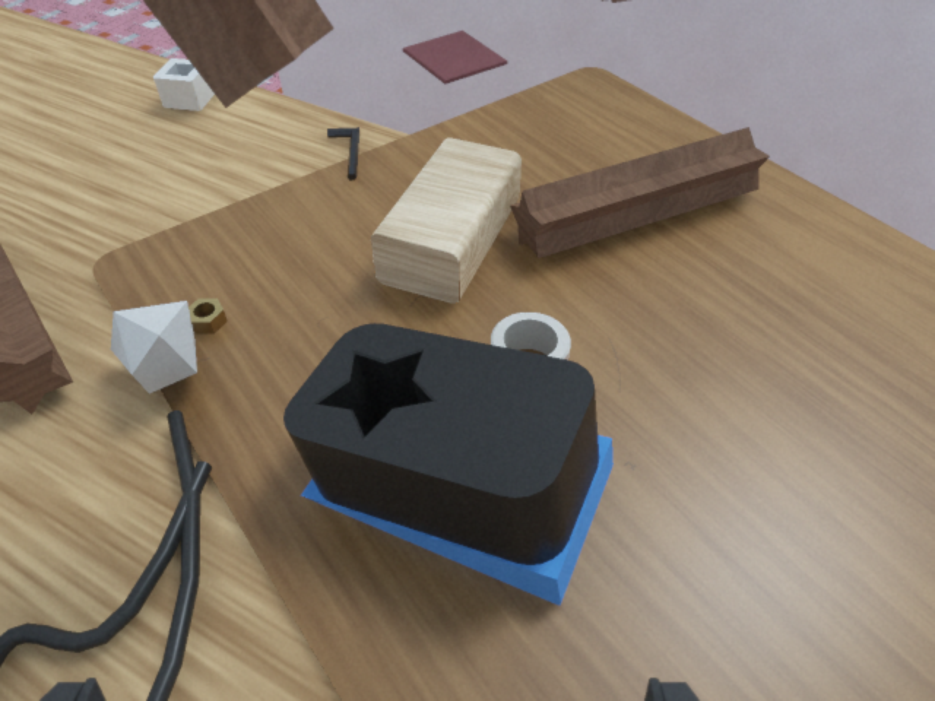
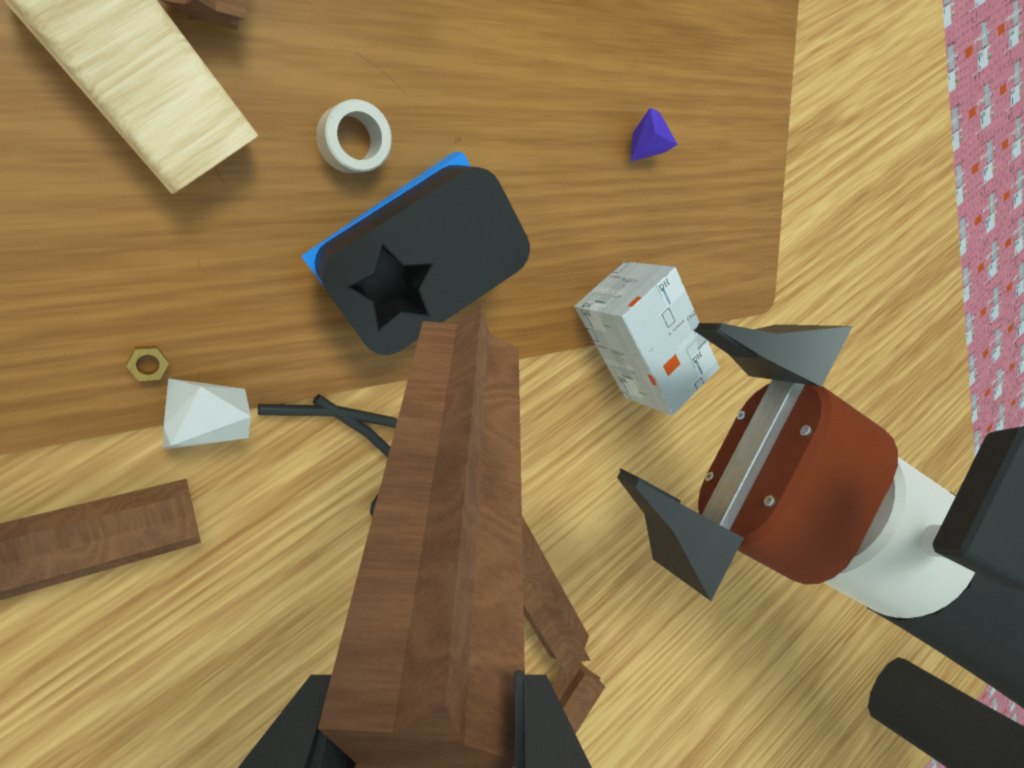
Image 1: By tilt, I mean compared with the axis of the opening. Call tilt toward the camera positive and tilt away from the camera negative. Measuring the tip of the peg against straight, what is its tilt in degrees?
+17°
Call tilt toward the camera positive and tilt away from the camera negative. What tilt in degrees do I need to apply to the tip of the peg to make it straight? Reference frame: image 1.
-17°
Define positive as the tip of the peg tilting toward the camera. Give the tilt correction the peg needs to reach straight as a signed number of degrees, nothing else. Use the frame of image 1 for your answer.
-17
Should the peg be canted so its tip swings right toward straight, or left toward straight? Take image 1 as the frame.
Left
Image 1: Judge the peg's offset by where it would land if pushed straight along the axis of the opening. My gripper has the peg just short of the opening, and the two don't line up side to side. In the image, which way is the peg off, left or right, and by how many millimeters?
Right, 2.6 mm
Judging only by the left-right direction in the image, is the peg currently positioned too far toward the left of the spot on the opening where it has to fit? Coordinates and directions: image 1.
No
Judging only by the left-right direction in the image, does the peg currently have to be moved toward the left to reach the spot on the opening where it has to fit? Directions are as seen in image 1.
Yes
